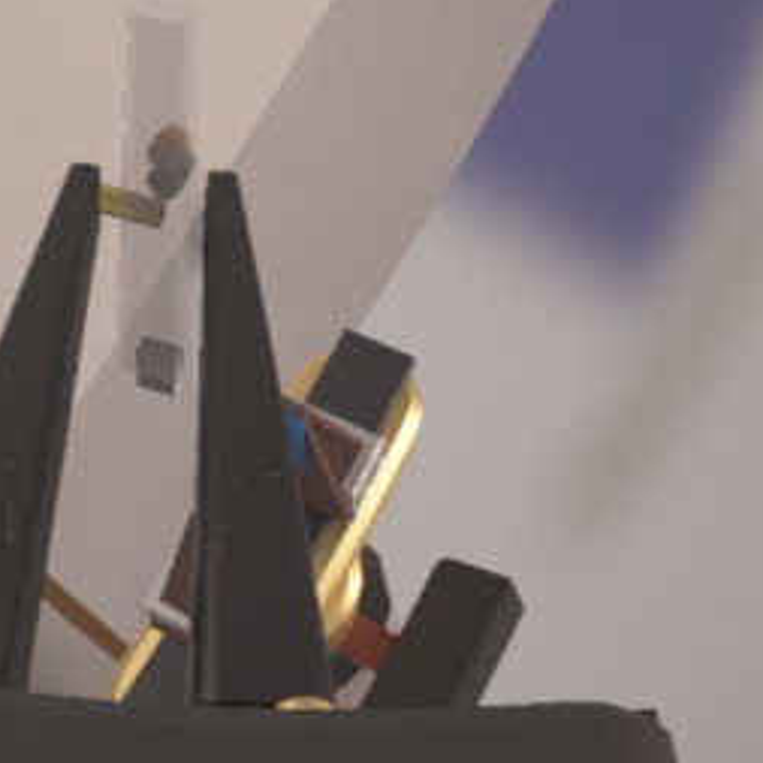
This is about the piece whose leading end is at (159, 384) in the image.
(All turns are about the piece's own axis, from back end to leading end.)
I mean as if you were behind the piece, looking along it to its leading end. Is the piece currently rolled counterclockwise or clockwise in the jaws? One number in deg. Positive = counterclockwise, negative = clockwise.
-20

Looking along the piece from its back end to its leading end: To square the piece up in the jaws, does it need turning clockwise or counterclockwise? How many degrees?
counterclockwise, 20 degrees

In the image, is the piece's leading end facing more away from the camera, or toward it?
away
